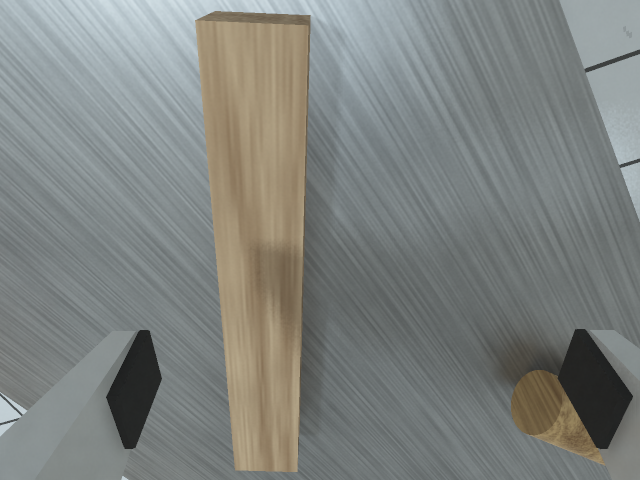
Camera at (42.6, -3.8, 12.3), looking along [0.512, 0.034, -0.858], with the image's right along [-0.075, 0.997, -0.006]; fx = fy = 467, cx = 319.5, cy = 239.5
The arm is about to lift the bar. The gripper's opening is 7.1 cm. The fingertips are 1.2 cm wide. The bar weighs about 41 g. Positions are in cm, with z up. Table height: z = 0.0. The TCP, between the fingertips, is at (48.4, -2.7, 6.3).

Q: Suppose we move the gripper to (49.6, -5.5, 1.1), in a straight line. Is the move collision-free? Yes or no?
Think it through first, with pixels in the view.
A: Path of the gripper's tip: (360, 353) to (244, 247)
Height above the table: 6.3 cm to 1.1 cm
Nothing is in the way.
Answer: Yes
